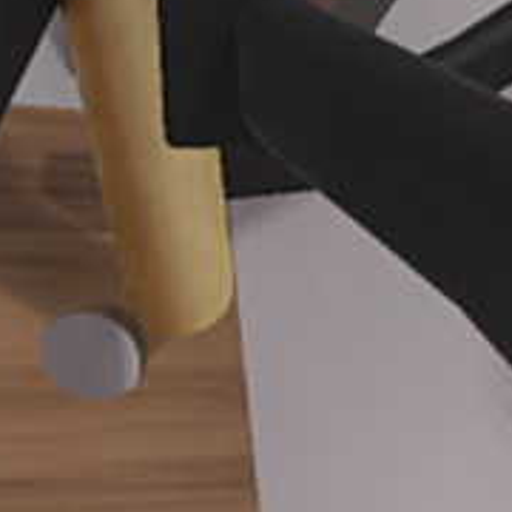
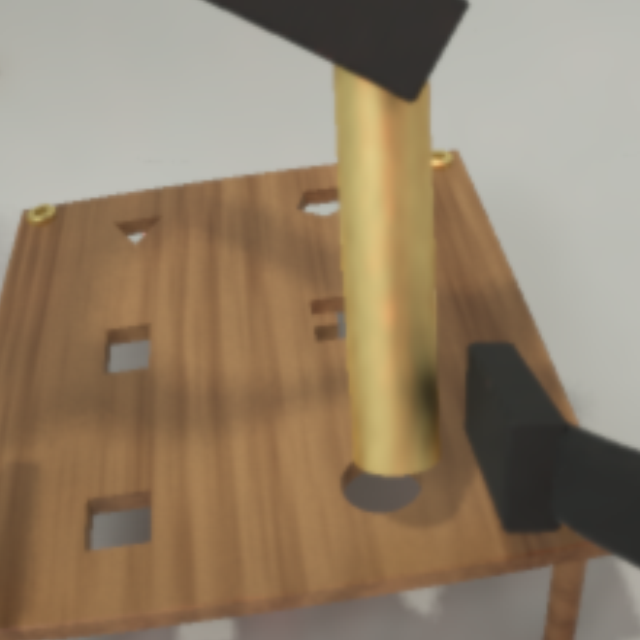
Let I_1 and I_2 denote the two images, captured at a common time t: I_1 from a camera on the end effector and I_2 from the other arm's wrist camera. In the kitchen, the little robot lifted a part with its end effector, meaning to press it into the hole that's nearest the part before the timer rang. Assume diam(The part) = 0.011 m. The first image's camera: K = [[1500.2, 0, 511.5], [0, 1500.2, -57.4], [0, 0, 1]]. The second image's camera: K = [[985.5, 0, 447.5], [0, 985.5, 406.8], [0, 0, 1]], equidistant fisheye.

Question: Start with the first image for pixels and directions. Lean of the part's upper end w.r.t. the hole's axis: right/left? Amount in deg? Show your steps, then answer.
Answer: Bottom at [180, 287]
30 mm back along its center line: [151, 121]
If it were straight, that would be at [280, 133]
The difference has a component of 124.5 px left
At about 10.99 px/mm, that's 124.5 / 10.99 = 11.3 mm
Its upper end leans asin(11.3 / 30) = 22° that way, so its bottom points right
Answer: Left, 22°
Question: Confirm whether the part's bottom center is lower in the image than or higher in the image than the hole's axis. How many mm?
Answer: Higher, 3.0 mm
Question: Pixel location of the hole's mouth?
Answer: [95, 348]
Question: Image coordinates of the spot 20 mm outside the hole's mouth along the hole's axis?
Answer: [150, 257]
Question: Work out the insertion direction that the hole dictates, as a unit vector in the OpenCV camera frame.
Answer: [-0.45, 0.62, 0.65]
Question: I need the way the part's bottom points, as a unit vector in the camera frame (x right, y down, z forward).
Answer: [-0.08, 0.67, 0.74]
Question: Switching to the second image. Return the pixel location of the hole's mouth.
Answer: [381, 481]
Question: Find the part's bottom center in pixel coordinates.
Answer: [397, 457]
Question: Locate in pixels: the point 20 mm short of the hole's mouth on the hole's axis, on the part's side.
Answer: [372, 373]
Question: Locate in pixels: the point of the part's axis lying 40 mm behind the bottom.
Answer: [383, 138]
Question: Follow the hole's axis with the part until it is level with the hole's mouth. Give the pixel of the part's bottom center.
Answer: [400, 512]
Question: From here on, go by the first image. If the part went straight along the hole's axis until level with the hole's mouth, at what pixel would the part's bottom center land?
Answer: [150, 334]
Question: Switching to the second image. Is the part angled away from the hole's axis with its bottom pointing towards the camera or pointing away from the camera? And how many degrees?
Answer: Towards, 22°
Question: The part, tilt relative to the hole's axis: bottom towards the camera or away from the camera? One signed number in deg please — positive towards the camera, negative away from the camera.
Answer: 22
